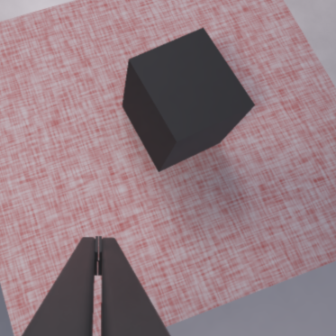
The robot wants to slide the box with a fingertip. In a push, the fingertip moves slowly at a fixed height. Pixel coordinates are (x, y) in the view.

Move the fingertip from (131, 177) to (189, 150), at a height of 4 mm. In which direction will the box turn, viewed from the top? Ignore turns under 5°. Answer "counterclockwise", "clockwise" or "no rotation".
counterclockwise
